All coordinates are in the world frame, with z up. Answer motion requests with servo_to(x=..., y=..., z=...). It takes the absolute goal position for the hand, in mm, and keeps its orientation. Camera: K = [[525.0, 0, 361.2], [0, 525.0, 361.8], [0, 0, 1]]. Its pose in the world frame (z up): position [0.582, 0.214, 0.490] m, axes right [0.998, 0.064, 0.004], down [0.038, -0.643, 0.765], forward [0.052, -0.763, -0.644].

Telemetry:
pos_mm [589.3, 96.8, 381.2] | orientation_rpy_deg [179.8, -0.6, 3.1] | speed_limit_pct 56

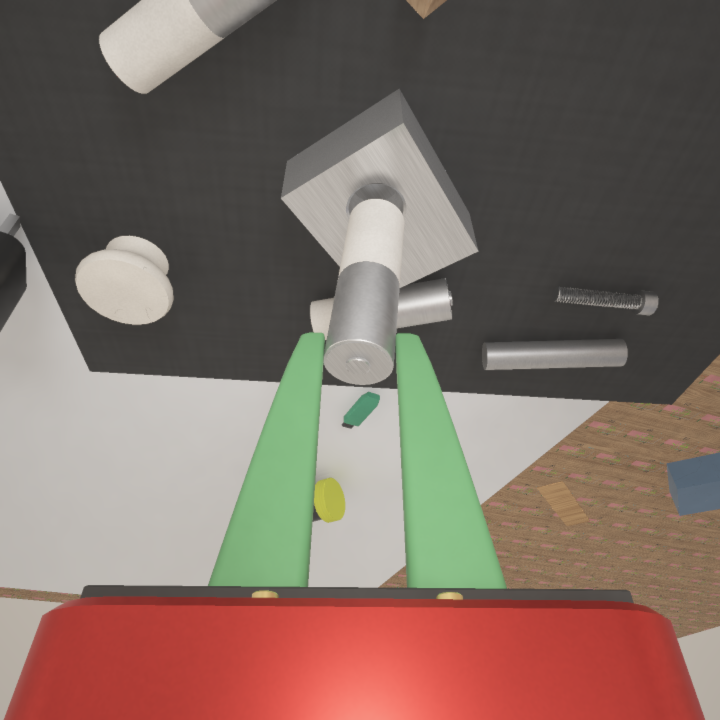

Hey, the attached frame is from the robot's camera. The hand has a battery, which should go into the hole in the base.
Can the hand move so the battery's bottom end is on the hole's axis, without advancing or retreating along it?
servo_to(x=589.3, y=96.8, z=381.2)

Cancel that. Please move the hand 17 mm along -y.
servo_to(x=589.3, y=79.8, z=381.2)

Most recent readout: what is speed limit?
56%
